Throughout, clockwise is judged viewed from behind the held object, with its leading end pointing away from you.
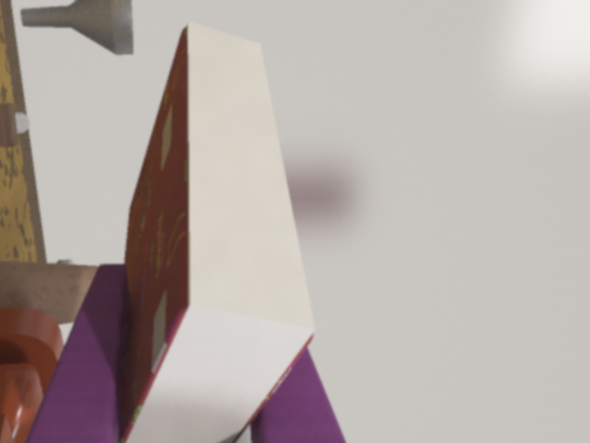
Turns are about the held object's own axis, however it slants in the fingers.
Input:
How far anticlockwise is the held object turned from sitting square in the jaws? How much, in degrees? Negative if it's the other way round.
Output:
-17
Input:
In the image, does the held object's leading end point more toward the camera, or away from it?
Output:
away
